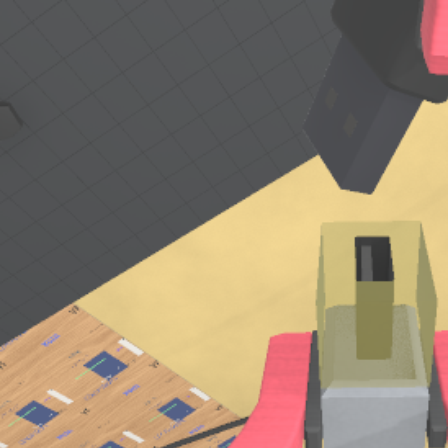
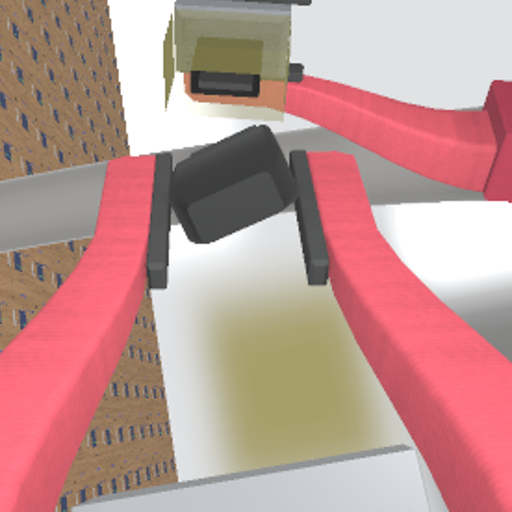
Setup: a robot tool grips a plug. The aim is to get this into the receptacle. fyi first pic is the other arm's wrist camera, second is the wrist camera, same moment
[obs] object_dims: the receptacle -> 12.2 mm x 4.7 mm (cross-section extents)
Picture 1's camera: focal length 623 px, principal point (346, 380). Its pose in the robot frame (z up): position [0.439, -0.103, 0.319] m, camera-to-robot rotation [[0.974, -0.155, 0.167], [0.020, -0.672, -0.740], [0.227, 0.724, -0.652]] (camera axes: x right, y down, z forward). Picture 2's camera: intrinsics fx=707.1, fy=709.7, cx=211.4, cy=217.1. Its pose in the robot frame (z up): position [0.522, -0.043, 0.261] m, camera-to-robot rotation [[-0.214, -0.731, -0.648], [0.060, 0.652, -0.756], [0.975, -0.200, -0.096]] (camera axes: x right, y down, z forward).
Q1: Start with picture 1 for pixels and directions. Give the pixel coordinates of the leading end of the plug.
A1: (335, 161)
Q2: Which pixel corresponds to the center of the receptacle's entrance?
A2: (373, 257)
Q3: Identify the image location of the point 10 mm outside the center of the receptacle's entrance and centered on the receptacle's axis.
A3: (374, 182)
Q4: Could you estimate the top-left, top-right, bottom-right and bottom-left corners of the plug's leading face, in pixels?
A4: (300, 128), (332, 136), (372, 196), (339, 190)
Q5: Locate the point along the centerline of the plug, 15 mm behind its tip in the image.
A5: (398, 30)
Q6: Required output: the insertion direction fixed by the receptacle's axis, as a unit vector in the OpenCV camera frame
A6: [0.02, 0.78, 0.63]
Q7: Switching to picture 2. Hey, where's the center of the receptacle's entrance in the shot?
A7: (224, 84)
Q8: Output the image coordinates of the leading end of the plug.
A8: (227, 151)
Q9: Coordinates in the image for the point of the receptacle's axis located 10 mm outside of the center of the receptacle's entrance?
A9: (220, 116)
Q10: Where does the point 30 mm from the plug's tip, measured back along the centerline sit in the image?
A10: (234, 197)
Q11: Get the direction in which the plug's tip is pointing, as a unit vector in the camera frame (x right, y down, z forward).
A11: [-0.01, -0.28, 0.96]
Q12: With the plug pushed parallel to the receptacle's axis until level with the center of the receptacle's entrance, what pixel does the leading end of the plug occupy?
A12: (233, 106)
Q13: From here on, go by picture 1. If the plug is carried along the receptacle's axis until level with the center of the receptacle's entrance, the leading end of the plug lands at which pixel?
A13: (338, 263)
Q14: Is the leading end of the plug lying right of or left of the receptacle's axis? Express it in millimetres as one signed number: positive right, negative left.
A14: -5
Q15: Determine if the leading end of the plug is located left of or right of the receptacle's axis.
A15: Left
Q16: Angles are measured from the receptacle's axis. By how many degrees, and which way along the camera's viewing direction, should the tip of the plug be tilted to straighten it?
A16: 5° toward the camera
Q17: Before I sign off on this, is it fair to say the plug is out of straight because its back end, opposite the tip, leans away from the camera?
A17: No
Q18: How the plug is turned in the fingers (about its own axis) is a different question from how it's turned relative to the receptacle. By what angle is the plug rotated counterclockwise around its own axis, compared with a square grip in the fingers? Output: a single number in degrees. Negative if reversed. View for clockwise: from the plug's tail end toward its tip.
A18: 24
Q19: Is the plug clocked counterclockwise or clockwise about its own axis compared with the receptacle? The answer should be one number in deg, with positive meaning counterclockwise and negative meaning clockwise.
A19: 27
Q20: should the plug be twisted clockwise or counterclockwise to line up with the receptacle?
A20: clockwise
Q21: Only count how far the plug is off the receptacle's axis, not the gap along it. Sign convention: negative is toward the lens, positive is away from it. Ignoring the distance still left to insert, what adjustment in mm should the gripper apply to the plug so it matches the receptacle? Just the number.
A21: 2
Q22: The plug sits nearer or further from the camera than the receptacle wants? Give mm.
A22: Nearer, 2 mm.
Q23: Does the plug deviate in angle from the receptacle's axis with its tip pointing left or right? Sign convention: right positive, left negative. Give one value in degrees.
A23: -26
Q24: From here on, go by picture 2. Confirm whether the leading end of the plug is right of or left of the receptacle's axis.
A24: Right
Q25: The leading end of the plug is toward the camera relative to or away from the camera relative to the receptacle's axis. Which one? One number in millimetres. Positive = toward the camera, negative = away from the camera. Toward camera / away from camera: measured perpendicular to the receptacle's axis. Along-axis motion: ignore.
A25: -4
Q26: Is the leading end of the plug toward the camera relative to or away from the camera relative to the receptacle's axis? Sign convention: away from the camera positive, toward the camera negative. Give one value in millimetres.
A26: 4
